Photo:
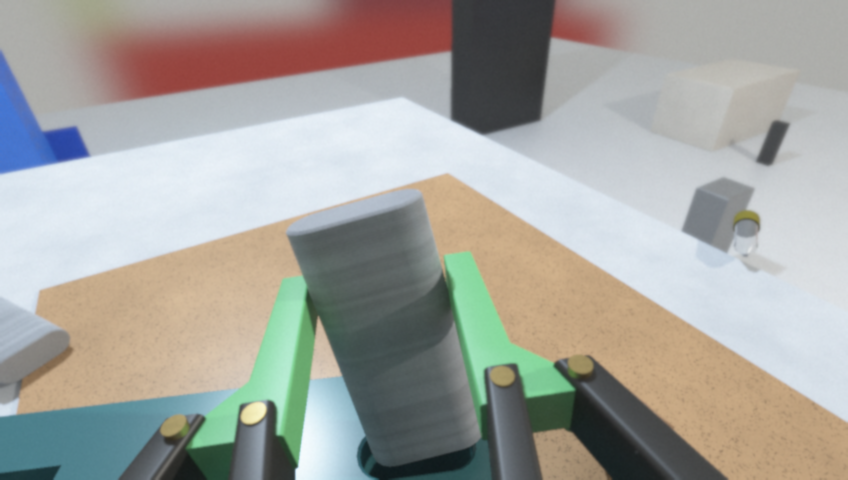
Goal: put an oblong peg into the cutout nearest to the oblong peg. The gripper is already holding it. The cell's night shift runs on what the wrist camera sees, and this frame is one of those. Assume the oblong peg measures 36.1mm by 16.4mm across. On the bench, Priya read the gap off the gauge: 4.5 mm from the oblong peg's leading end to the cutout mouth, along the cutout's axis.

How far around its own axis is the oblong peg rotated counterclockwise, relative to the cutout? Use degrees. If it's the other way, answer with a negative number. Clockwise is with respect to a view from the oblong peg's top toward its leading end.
-1.9
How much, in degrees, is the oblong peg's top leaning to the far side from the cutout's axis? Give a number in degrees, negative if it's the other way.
12.9
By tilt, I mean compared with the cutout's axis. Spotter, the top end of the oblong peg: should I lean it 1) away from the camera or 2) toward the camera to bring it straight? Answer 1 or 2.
2
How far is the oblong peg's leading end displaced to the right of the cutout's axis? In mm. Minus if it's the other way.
4
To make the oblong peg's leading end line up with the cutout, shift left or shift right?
left
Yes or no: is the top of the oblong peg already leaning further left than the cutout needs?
yes
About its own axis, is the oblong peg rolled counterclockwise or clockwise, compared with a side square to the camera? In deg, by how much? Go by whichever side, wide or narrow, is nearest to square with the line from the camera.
clockwise, 9.0 deg
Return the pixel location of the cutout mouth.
(416, 448)
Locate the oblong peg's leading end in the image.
(428, 438)
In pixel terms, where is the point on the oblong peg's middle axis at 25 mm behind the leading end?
(407, 374)
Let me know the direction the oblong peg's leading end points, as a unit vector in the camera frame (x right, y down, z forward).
[0.26, 0.90, 0.35]
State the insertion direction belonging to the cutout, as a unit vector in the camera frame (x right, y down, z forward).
[0.03, 0.83, 0.55]
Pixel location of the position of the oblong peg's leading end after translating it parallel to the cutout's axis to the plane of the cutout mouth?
(428, 446)
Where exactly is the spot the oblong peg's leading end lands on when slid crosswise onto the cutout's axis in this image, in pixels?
(416, 439)
